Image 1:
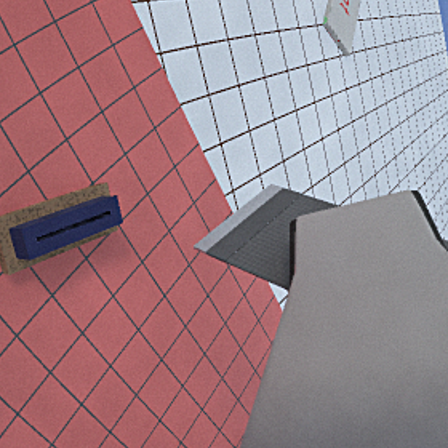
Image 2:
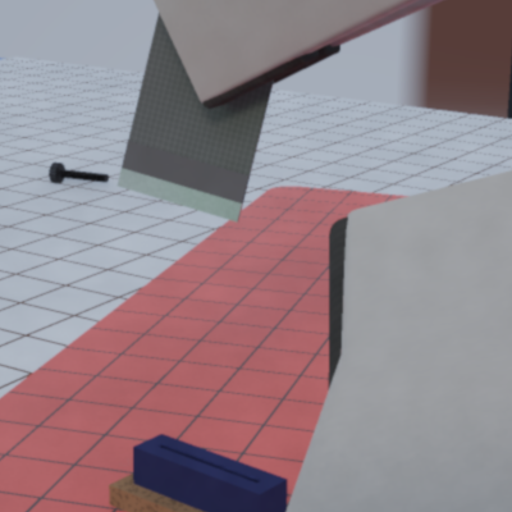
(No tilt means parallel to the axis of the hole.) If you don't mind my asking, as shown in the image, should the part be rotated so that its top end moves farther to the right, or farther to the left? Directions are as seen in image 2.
Its top end should move 14° farther to the left.

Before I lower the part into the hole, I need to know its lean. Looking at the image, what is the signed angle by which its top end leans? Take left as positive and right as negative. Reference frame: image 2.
-14°

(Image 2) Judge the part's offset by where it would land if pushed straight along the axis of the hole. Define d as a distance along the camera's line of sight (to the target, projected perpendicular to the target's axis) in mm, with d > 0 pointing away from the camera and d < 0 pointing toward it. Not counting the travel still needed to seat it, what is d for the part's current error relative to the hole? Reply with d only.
5

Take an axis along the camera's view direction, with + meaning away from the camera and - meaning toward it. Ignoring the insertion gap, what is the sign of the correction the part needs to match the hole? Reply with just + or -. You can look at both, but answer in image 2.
-

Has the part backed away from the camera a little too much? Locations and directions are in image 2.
Yes

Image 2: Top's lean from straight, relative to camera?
8° away from the camera.

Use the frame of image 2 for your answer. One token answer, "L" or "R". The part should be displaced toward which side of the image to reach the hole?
R
